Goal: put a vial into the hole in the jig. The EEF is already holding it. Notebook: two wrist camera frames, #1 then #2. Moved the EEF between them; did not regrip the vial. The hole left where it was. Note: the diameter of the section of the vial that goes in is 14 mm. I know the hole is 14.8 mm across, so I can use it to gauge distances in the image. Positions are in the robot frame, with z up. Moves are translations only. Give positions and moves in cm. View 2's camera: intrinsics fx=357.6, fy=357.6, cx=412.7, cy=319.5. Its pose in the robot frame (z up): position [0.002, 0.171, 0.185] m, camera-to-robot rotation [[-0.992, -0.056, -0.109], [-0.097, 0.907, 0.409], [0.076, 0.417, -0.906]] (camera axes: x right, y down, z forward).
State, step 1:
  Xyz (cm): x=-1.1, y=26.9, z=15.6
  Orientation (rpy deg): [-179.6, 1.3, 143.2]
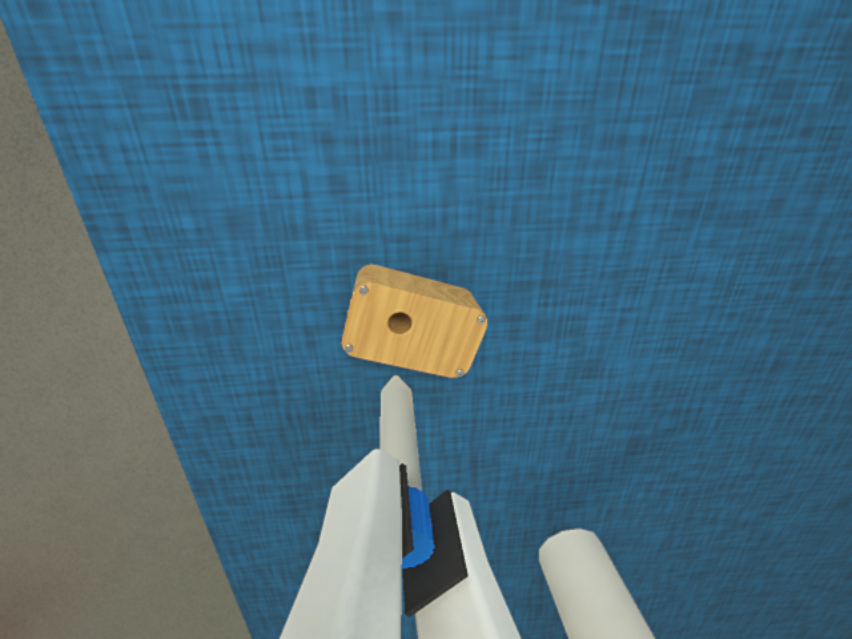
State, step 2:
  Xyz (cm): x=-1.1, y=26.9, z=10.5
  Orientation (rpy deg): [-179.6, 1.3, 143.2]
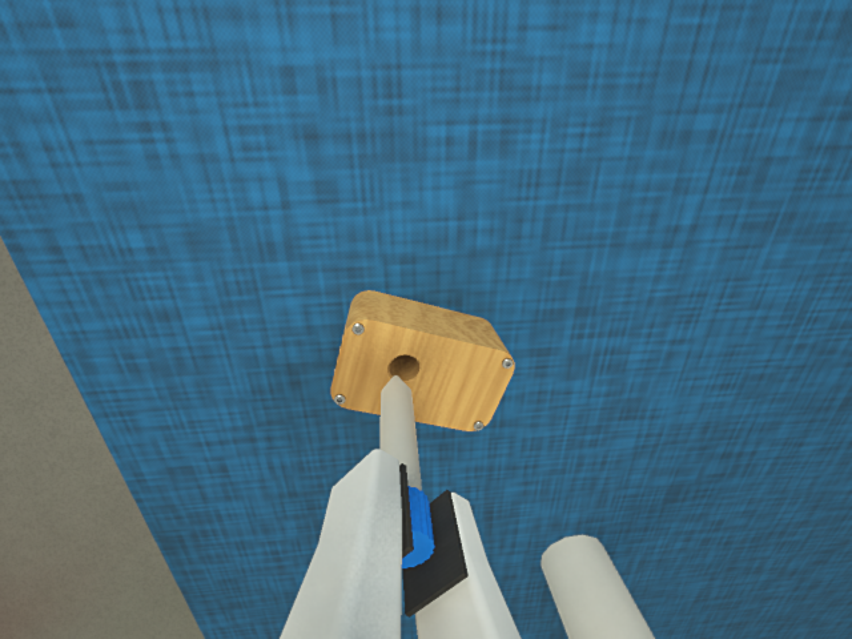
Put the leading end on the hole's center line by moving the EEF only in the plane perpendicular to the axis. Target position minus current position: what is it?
x=-0.4, y=-0.4, z=0.0
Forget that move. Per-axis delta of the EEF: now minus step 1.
x=0.0, y=0.0, z=-5.1
